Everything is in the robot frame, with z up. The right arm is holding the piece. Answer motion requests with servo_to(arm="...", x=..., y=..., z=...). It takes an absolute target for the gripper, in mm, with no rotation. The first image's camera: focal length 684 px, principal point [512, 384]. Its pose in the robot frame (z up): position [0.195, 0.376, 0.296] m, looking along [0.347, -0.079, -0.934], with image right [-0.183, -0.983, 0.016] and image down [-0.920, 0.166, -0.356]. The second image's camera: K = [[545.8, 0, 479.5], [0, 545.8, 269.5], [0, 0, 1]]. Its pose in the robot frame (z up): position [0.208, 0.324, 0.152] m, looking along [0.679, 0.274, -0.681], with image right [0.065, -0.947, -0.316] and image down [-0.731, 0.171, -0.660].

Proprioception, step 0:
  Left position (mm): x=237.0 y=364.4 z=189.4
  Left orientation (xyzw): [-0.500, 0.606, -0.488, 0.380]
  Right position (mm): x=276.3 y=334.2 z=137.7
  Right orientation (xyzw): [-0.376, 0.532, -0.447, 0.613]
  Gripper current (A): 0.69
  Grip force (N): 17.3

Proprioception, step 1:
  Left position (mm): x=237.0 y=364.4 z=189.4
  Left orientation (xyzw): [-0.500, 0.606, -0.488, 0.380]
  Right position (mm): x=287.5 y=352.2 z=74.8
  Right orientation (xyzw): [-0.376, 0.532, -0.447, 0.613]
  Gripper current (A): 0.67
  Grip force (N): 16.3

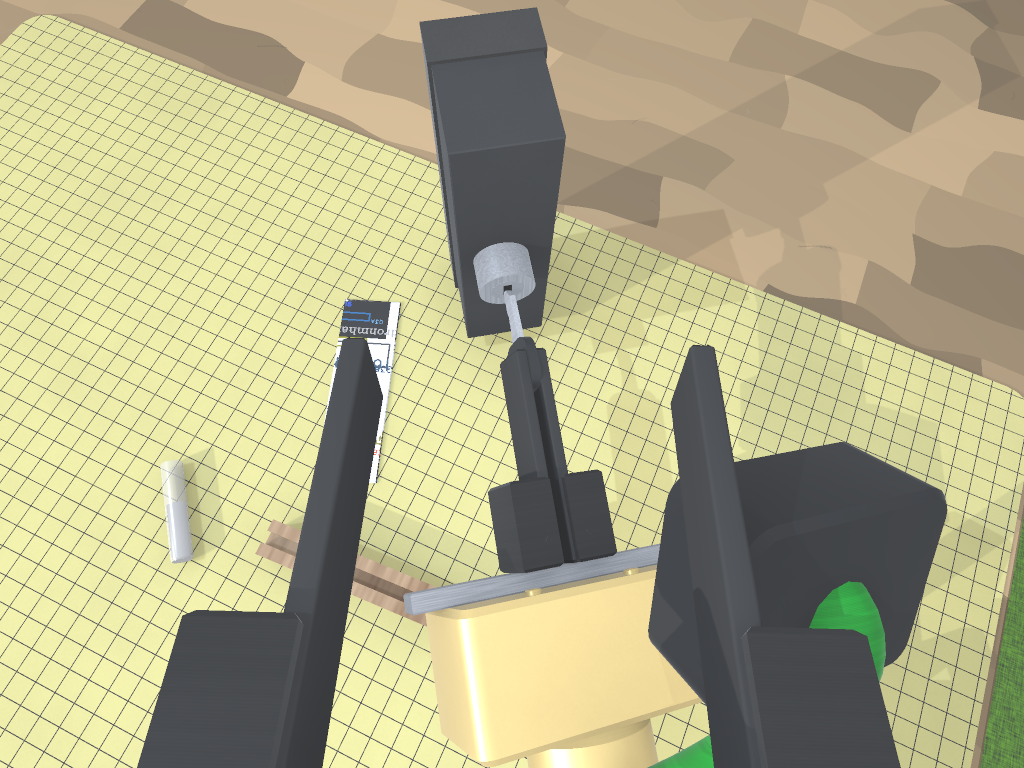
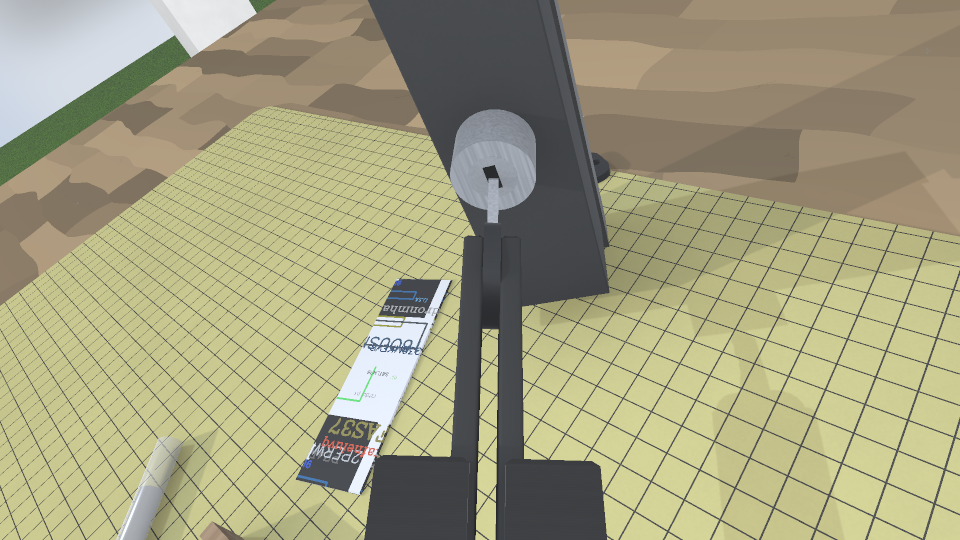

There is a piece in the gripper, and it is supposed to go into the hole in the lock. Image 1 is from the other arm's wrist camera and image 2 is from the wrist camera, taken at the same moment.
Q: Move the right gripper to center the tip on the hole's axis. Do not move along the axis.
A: servo_to(arm="right", x=287.5, y=352.2, z=75.6)
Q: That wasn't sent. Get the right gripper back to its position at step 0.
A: servo_to(arm="right", x=276.3, y=334.2, z=137.7)
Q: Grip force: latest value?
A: 16.3 N
